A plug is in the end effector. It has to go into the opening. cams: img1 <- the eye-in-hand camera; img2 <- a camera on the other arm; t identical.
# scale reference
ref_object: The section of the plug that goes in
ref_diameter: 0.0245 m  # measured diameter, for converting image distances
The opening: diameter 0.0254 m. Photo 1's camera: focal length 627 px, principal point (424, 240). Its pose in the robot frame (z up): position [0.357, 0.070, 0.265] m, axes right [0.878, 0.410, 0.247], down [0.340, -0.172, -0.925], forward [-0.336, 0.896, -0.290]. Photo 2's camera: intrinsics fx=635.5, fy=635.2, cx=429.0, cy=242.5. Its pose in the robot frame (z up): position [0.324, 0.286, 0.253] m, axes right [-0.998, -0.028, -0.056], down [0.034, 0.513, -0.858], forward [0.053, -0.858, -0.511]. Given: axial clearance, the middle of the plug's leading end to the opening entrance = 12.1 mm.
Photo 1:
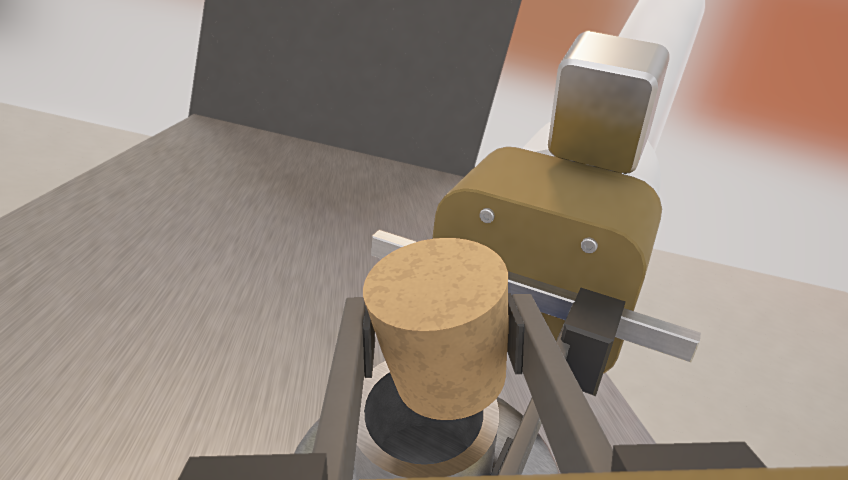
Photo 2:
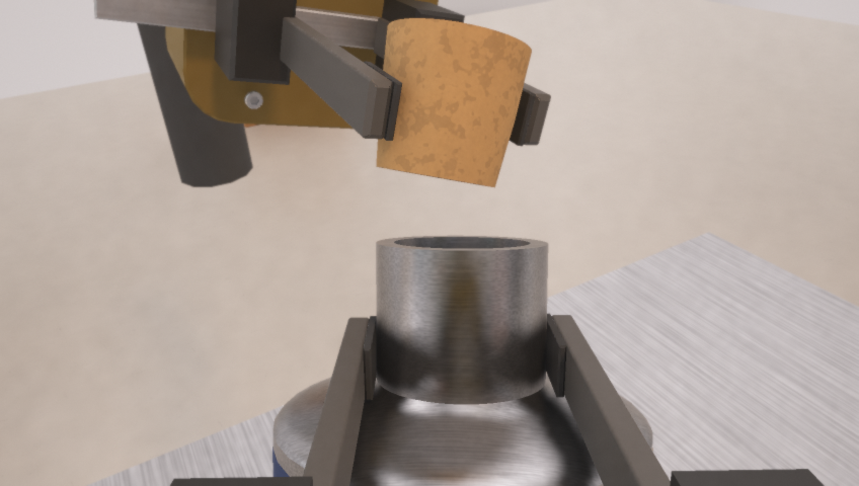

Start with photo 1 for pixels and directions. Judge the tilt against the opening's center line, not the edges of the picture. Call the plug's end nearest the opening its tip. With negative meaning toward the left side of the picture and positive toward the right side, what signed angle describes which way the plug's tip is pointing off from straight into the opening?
+9°
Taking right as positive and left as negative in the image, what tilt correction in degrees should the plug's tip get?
-9°
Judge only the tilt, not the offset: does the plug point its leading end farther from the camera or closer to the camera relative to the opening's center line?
closer
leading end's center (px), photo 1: (450, 375)
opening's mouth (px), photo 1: (423, 410)
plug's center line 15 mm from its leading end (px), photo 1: (441, 320)
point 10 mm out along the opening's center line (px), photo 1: (424, 380)
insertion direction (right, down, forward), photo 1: [-0.01, 0.77, 0.64]
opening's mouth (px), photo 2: (461, 242)
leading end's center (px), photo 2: (435, 177)
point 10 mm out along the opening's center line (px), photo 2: (462, 188)
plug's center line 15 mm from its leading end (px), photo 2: (450, 94)
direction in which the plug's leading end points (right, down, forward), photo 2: [-0.17, 0.98, 0.10]
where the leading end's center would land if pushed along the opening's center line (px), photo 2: (435, 243)
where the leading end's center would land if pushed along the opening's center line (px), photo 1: (448, 411)
